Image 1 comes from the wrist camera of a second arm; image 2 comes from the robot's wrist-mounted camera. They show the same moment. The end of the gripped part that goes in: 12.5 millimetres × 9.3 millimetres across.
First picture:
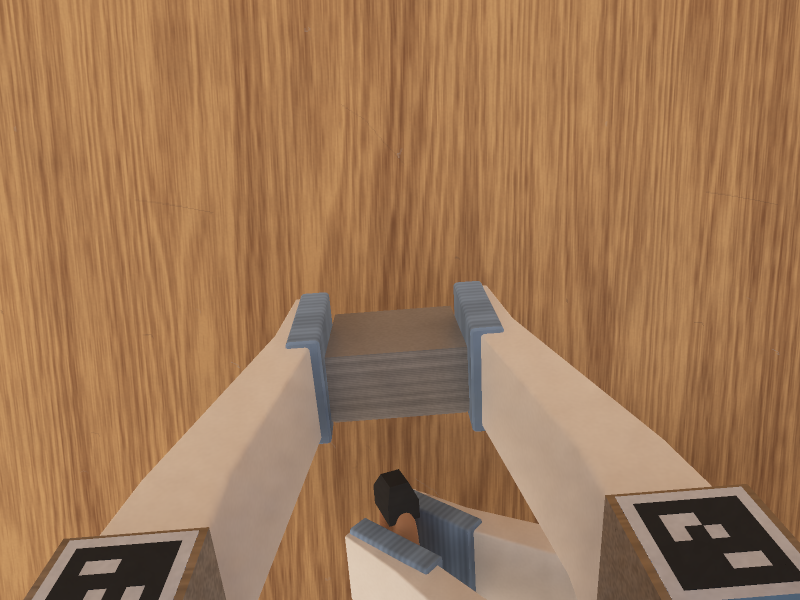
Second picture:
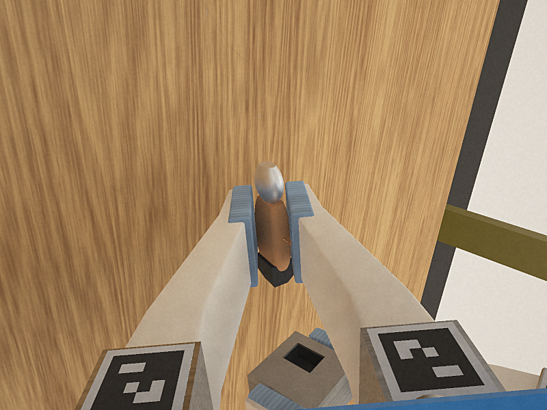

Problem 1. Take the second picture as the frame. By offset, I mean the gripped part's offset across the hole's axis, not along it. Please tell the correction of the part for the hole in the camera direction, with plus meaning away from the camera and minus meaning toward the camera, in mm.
-5.9 mm

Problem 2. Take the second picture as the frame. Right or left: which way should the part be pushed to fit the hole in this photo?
It should be pushed to the right.

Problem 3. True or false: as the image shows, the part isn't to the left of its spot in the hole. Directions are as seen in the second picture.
False

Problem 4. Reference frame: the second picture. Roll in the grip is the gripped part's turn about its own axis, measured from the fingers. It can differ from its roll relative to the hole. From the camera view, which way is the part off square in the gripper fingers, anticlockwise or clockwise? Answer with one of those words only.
anticlockwise

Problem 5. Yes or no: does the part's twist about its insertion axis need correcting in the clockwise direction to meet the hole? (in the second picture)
No
